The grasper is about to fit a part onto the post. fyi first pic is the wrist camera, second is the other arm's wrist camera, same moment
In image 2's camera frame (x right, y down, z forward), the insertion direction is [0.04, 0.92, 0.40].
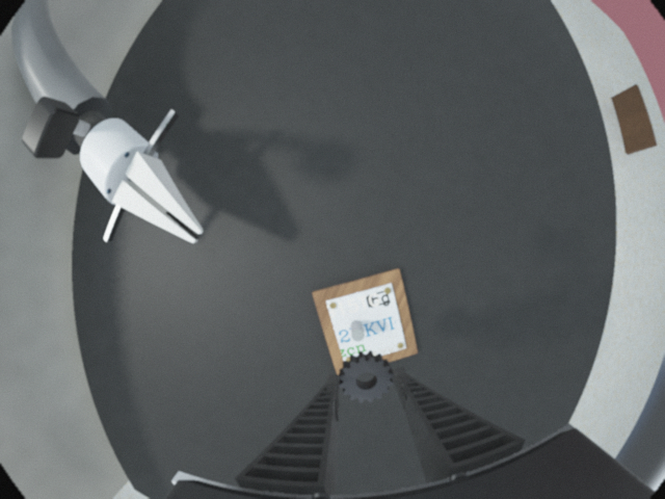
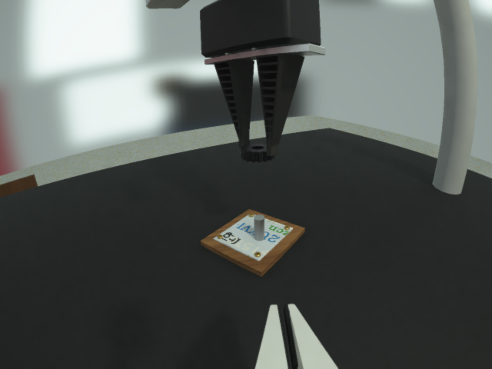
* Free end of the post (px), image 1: (358, 335)
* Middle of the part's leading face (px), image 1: (365, 373)
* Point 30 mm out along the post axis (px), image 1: (360, 349)
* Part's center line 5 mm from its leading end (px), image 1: (365, 377)
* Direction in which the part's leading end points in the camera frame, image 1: [0.02, -0.01, 1.00]
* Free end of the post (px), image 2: (259, 217)
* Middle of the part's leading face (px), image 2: (257, 157)
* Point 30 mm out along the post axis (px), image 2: (258, 192)
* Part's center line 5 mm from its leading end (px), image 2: (257, 152)
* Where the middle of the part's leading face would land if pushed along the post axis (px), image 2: (259, 217)
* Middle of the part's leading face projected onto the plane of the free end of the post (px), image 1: (358, 335)
